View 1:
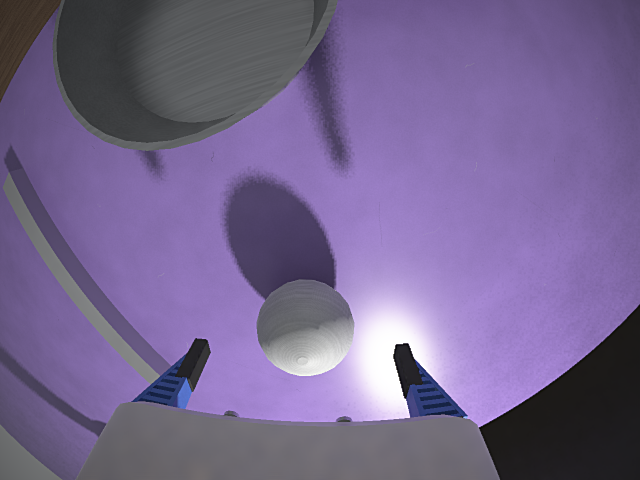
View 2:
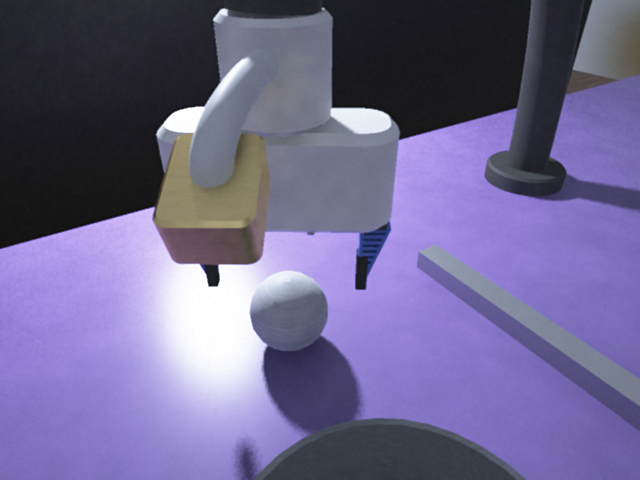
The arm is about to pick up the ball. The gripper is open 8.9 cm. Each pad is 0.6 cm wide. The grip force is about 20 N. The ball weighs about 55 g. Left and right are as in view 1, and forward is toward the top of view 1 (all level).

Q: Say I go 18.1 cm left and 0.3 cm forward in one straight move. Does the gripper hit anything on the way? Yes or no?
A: No
